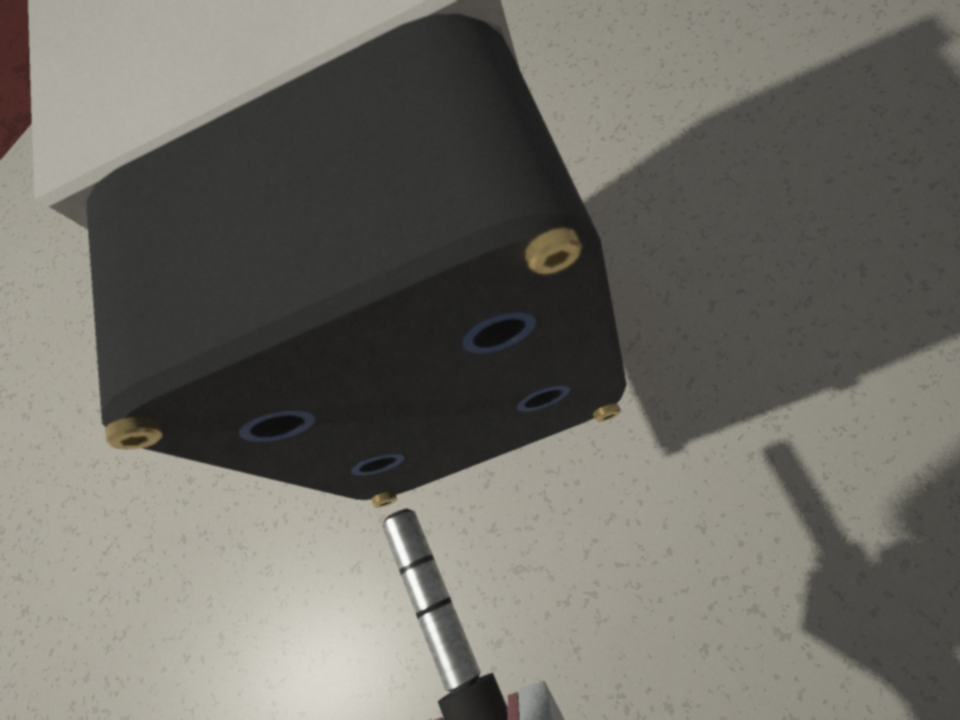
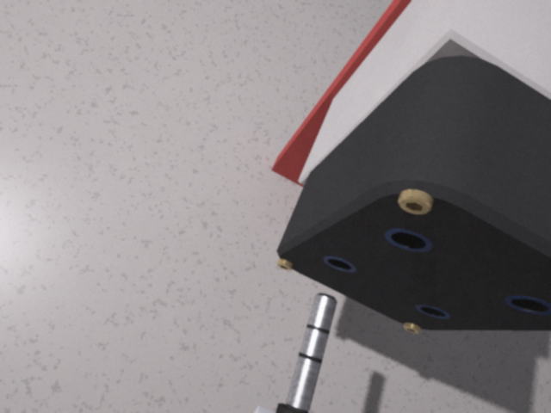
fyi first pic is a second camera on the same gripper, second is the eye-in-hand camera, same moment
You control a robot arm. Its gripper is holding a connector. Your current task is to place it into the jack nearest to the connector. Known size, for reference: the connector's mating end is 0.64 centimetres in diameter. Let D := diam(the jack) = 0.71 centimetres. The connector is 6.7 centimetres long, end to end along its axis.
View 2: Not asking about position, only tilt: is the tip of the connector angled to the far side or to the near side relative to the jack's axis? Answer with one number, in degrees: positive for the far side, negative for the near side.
-6
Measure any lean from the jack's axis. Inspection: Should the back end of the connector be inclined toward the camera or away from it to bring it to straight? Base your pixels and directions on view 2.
The back end should be inclined 6° toward the camera.
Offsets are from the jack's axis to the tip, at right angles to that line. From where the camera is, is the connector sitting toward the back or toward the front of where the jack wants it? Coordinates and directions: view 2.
back
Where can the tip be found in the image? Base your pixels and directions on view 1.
[396, 513]
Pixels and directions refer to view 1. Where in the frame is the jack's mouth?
[378, 464]
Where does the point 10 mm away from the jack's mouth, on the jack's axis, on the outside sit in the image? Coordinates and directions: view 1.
[391, 518]
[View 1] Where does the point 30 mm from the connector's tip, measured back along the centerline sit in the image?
[465, 687]
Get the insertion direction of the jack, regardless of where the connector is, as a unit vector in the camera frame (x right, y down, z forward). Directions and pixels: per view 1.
[-0.30, -0.87, 0.39]
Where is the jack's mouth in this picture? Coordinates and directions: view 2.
[339, 264]
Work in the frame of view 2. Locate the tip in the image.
[327, 295]
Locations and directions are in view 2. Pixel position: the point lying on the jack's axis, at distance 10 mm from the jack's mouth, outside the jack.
[328, 297]
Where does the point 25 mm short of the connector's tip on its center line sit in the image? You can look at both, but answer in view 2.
[302, 389]
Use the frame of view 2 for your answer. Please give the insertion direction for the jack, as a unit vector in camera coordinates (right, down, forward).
[0.37, -0.84, 0.39]
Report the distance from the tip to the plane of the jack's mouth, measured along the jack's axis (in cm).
0.9 cm
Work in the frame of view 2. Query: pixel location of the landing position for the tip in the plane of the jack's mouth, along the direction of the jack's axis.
[337, 265]
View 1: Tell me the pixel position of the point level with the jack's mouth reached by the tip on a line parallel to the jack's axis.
[384, 465]
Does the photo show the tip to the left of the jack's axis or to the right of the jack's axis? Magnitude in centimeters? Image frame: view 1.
right, 0.1 cm
